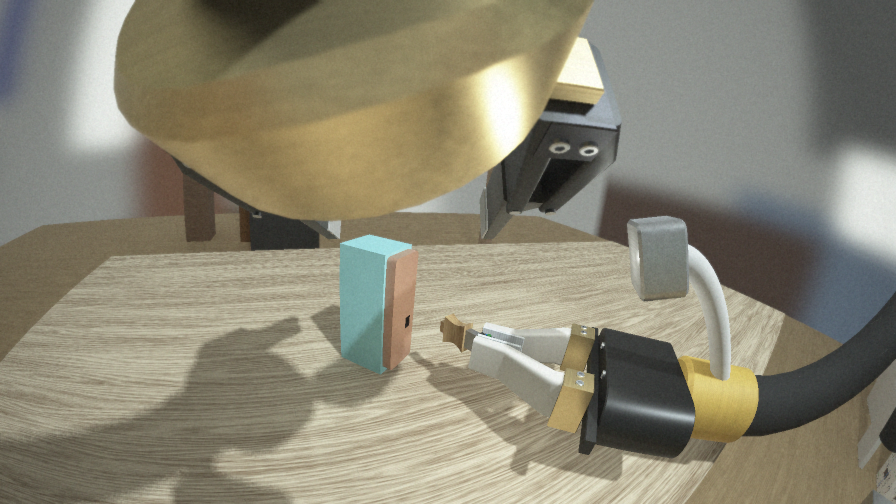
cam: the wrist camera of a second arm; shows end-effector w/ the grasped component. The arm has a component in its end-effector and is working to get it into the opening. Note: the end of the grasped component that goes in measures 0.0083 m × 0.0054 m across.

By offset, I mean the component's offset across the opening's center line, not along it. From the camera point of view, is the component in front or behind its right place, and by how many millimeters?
In front, 3.6 mm
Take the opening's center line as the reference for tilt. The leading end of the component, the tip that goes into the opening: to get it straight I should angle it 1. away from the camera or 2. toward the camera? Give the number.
2
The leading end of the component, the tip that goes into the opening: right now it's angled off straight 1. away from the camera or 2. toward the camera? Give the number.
1
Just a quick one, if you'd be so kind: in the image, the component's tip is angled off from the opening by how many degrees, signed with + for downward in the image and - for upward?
-8°
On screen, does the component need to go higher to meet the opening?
No
